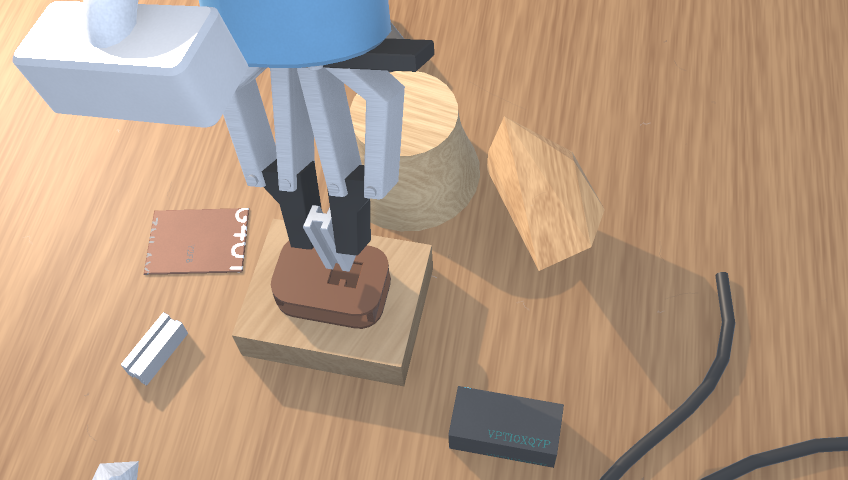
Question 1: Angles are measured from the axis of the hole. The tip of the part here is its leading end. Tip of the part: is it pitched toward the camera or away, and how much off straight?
Toward, 8°
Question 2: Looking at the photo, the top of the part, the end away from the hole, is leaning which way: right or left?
left
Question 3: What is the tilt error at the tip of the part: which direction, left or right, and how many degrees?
Right, 9°
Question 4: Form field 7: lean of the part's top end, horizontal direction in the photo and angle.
Left, 9°
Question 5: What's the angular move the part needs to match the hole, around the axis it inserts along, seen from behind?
4 degrees counterclockwise
